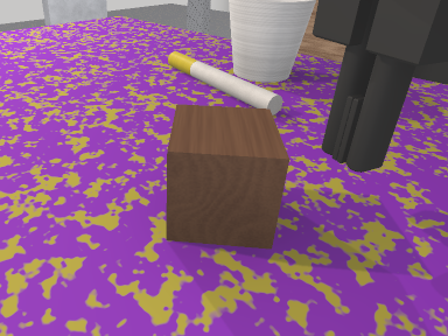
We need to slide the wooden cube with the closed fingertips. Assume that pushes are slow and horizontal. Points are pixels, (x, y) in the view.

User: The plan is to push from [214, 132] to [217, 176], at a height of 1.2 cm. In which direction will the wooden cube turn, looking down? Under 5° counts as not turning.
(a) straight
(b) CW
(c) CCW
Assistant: a
